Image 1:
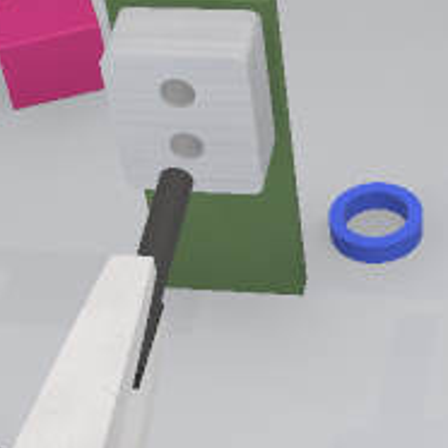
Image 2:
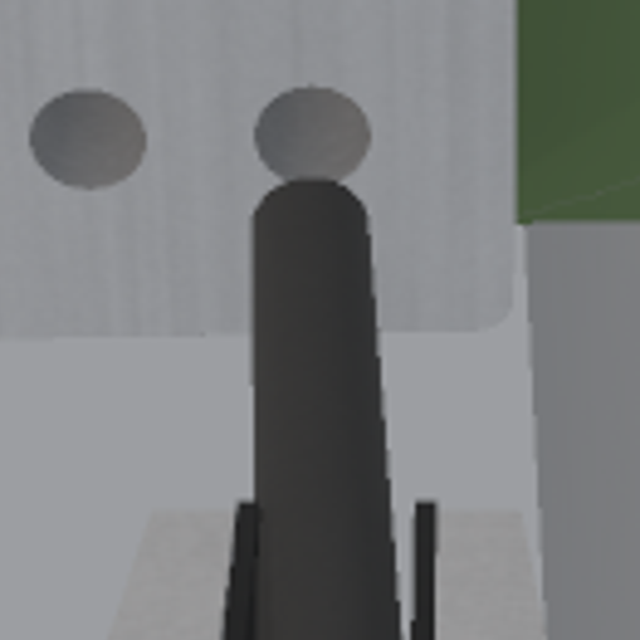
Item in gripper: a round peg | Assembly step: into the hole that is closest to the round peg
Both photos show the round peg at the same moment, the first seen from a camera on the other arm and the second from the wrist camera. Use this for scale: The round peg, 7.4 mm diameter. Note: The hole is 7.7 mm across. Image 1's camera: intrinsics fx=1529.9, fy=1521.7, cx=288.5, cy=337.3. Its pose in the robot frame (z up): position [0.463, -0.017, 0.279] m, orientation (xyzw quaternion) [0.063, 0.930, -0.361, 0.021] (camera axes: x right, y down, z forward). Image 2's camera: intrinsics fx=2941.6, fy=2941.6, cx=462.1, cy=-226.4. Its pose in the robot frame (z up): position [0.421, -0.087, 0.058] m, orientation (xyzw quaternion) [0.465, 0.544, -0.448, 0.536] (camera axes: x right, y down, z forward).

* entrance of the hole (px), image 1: (186, 146)
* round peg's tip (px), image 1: (176, 179)
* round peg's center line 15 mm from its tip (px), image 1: (162, 230)
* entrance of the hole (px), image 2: (312, 136)
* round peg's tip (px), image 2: (310, 227)
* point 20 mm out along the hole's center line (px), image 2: (306, 313)
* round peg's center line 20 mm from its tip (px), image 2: (319, 424)
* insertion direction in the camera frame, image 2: [-0.03, -0.41, 0.91]
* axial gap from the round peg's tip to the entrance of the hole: 10.8 mm
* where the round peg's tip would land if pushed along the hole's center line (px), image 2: (313, 136)
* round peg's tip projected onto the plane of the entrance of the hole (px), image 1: (186, 146)
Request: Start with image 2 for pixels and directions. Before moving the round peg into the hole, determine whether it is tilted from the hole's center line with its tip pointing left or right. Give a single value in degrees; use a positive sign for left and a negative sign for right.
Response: +3
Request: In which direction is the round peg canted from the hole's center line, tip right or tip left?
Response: left
